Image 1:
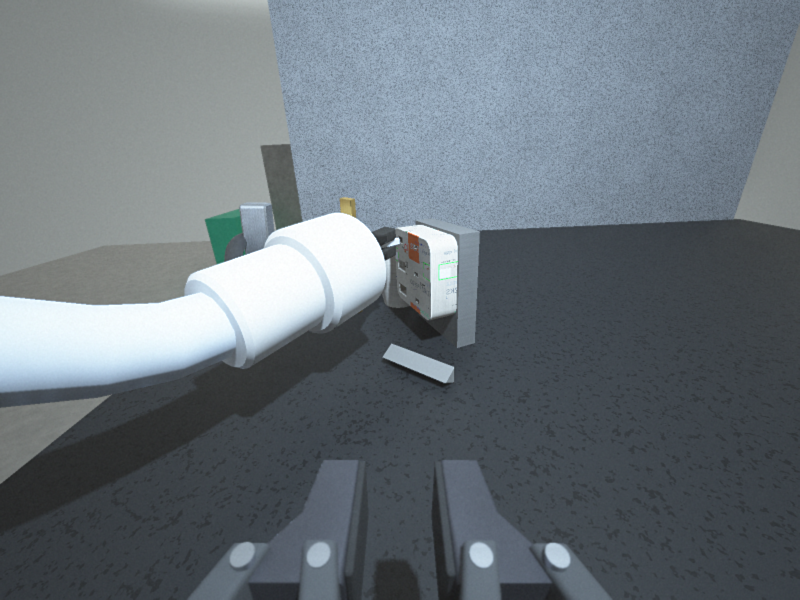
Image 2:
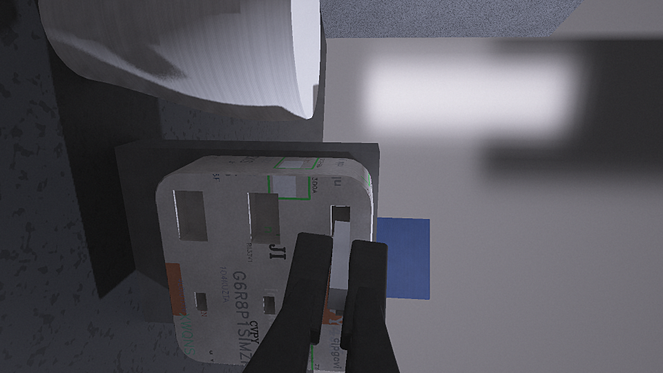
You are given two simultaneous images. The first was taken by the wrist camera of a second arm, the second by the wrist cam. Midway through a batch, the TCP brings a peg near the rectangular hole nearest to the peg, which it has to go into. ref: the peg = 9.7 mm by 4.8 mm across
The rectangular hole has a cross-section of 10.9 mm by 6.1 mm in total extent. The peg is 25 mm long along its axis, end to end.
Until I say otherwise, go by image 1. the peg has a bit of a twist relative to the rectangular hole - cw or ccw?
cw

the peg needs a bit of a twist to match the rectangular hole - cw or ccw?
ccw

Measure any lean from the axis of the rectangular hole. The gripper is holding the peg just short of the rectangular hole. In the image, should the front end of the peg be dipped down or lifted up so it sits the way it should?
down

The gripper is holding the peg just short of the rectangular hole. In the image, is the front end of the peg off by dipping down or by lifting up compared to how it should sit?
up

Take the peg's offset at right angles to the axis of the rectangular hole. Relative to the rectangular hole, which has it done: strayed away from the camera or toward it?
toward

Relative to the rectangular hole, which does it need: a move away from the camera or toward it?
away

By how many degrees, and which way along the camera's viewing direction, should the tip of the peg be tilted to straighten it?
21° toward the camera

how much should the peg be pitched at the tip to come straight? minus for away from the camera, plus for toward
+21°
